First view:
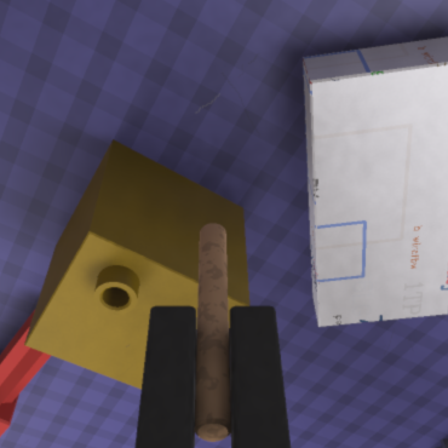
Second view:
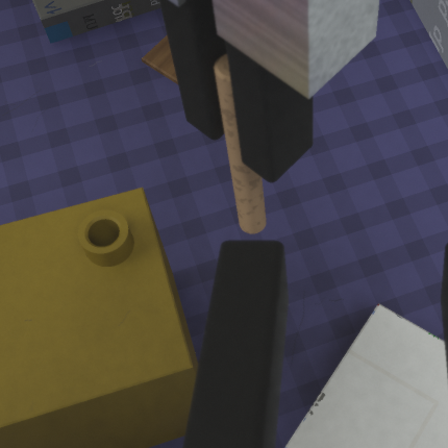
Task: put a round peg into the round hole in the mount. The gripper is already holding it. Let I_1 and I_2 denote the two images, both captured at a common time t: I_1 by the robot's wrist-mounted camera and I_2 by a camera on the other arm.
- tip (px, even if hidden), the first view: (212, 232)
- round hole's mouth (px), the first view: (115, 298)
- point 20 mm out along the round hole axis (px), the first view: (106, 351)
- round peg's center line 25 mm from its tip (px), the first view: (212, 300)
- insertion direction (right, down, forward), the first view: [0.00, -0.67, 0.74]
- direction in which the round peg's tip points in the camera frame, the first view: [0.00, -0.67, 0.74]
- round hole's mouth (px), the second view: (103, 231)
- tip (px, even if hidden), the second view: (252, 223)
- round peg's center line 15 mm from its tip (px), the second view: (248, 191)
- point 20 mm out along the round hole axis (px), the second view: (83, 189)
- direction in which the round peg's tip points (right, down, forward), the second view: [-0.06, 0.46, 0.89]
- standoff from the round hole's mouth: 2.8 mm
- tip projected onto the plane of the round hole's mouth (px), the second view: (253, 228)
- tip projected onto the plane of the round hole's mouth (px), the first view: (212, 226)
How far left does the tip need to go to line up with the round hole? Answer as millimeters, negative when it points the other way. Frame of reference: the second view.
+34.3
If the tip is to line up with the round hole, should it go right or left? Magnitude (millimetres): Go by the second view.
34.3 mm left
